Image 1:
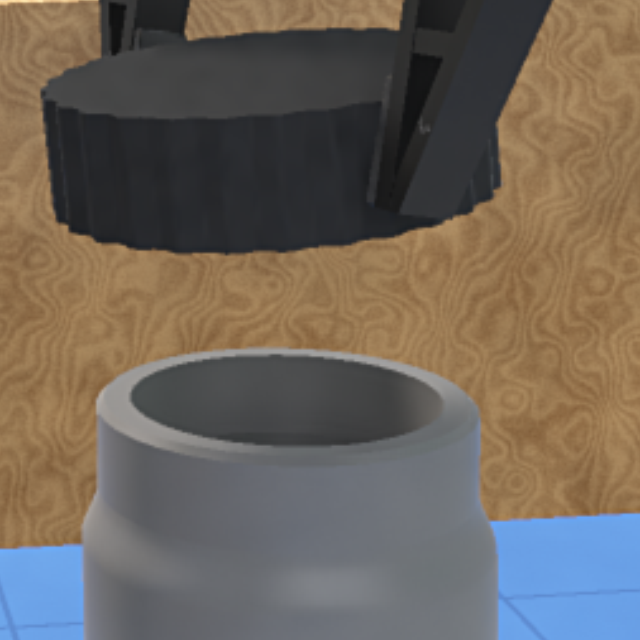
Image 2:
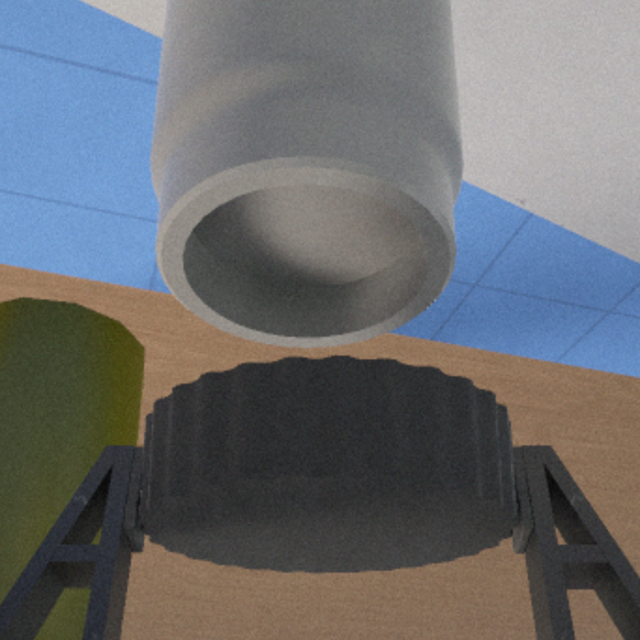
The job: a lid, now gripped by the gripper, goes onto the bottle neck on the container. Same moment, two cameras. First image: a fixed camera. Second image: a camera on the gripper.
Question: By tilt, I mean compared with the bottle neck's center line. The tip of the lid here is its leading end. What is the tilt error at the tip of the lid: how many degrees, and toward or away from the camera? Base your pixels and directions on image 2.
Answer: 5° toward the camera
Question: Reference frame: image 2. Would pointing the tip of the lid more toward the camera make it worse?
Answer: Yes
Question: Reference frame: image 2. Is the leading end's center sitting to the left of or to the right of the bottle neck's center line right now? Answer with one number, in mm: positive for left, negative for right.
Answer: -3.5
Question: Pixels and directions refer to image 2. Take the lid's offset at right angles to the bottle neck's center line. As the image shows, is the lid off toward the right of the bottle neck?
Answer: Yes
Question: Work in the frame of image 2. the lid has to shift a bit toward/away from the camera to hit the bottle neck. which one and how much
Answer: toward, 3.8 mm
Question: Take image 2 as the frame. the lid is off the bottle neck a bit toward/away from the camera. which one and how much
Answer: away, 3.8 mm
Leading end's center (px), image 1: (272, 191)
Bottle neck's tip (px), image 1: (284, 397)
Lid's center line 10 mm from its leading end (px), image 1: (265, 114)
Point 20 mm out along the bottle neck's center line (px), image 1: (283, 246)
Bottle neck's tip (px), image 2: (305, 270)
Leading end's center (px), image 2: (327, 435)
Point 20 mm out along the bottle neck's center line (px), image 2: (304, 376)
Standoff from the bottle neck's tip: 28.2 mm
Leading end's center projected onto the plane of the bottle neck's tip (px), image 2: (327, 284)
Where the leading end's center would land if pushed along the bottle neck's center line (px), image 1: (274, 408)
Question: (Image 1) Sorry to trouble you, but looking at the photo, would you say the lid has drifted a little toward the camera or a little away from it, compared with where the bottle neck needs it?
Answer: toward
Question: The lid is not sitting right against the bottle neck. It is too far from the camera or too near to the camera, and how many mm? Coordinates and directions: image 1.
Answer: Too near to the camera, by 5.0 mm.
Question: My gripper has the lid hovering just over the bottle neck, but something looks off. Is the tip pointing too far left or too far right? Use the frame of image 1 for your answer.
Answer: Too far right.
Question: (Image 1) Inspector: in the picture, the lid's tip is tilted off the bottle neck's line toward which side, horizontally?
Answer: Right
